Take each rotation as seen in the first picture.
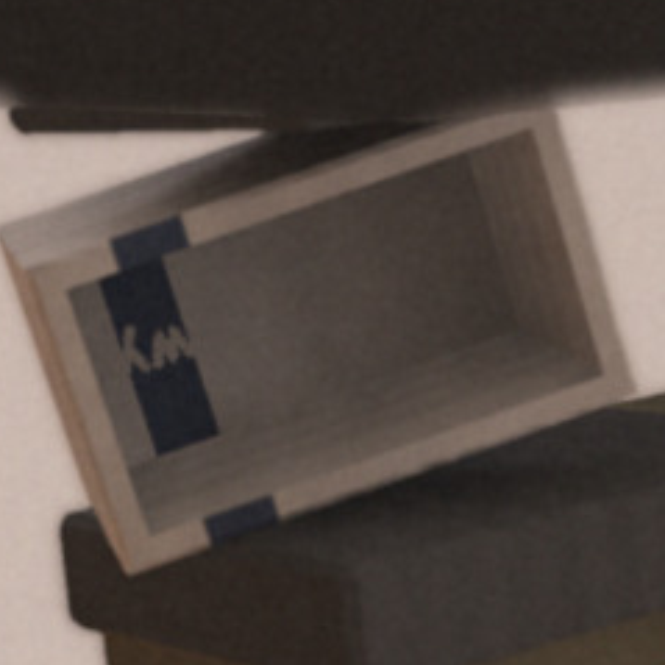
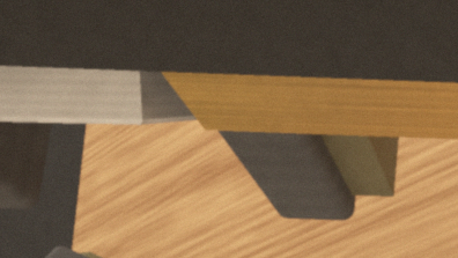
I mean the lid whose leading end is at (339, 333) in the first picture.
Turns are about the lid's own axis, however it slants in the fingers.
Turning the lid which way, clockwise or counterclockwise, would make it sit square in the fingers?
clockwise
